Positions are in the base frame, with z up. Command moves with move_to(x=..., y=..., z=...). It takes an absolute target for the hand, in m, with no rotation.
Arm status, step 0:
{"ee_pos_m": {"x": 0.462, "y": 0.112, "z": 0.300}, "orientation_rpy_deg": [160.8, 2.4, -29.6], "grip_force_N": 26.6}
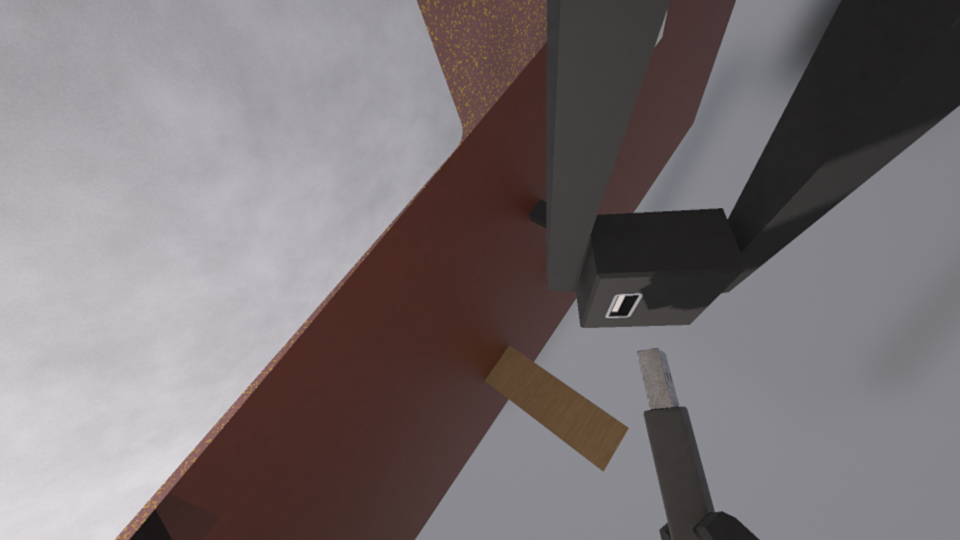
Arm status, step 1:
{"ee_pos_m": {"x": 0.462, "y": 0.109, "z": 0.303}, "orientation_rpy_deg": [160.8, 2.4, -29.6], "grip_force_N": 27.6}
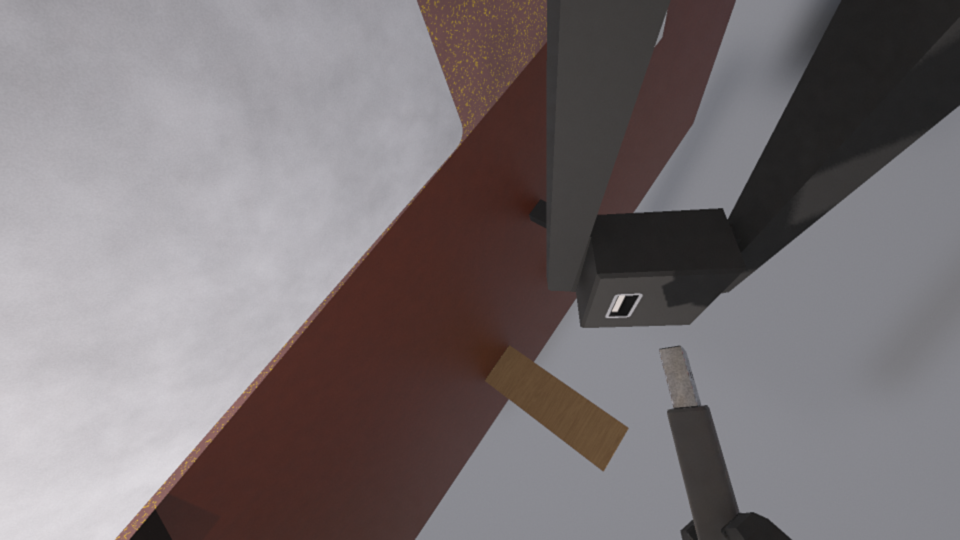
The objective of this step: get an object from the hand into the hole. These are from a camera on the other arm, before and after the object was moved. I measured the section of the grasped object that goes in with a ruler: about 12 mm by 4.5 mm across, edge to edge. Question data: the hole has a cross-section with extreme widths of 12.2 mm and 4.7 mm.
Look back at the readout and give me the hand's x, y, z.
{"x": 0.462, "y": 0.109, "z": 0.303}
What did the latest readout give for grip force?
27.6 N
